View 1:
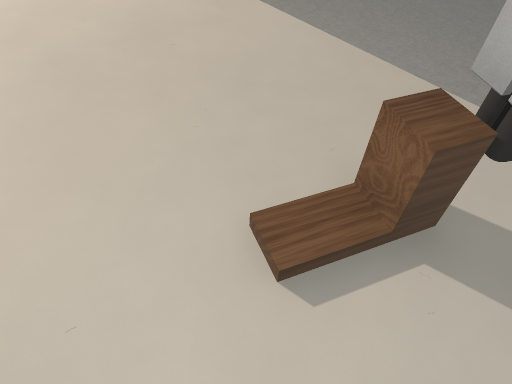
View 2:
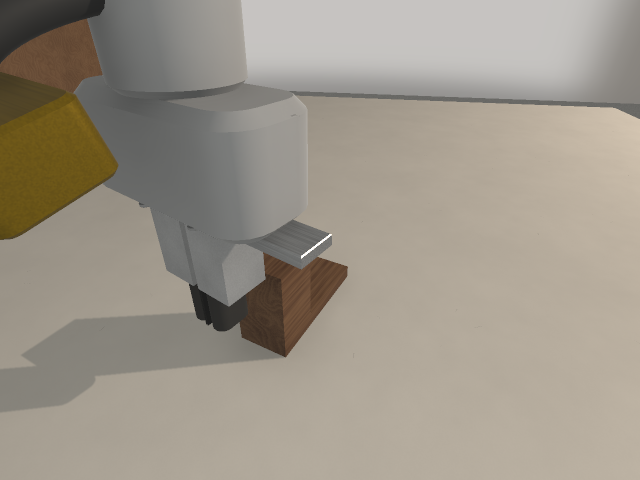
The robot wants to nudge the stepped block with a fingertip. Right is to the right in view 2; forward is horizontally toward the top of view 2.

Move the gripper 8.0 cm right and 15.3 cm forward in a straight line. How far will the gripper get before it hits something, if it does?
About 1.0 cm
